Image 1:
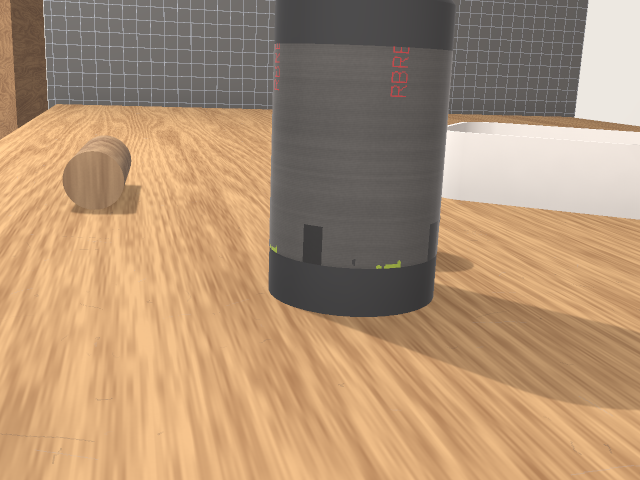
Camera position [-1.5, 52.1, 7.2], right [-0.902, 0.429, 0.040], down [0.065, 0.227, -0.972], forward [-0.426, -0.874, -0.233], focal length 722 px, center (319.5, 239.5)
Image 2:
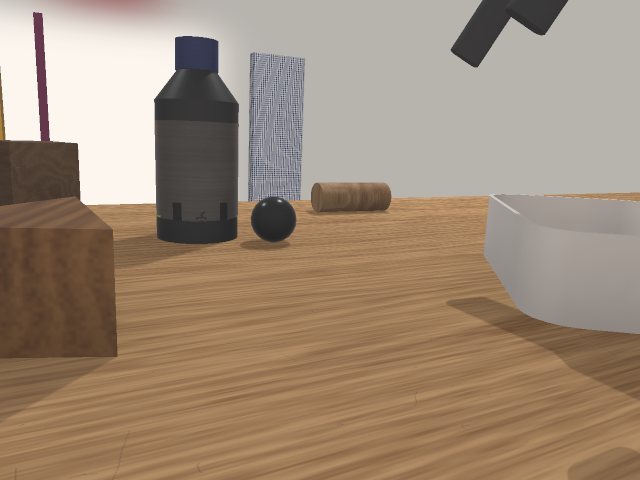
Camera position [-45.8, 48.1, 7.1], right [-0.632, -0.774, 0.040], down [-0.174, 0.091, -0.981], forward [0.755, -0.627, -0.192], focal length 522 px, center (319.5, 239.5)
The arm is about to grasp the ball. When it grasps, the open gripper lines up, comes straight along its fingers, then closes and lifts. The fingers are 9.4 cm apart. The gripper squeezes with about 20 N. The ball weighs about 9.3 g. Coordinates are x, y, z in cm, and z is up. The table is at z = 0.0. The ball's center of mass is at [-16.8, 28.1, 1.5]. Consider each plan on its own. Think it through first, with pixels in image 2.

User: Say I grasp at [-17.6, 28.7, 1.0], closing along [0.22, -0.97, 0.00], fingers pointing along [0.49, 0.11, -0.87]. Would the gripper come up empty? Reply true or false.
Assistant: Open fingertips: [220, 238] and [317, 222]
Their height above the table: 1.0 cm
Way in: clear.
The fingers overlap it by 1.6 cm from their tips.
Width at the pads: 3.0 cm
Once gripped, the pads press on it about 10° from head-on.
Weight: about 9.3 g
Center of mass: [273, 219]
The pads can hold that.
Answer: false

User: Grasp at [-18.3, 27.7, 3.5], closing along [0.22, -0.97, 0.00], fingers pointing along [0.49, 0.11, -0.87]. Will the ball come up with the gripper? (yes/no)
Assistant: Open fingertips: [240, 196] and [335, 188]
Their height above the table: 3.5 cm
Way in: clear.
Between the pads: nothing. They close 1.0 cm short of it.
Answer: no

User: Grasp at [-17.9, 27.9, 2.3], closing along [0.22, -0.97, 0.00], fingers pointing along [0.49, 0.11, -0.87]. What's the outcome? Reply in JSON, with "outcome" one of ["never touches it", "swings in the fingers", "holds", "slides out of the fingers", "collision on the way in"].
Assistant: Open fingertips: [234, 217] and [328, 205]
Their height above the table: 2.3 cm
Way in: clear.
The fingers overlap it by 0.3 cm from their tips.
They meet a corner or a slope.
That's too steep for friction to hold.
Answer: {"outcome": "slides out of the fingers"}

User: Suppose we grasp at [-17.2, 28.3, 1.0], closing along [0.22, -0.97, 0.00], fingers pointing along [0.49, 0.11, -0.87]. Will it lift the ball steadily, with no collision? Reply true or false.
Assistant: Open fingertips: [222, 236] and [318, 221]
Their height above the table: 1.0 cm
Way in: clear.
The fingers overlap it by 1.8 cm from their tips.
Width at the pads: 3.0 cm
Once gripped, the pads press on it about 10° from head-on.
Weight: about 9.3 g
Center of mass: [273, 219]
The pads can hold that.
Answer: true
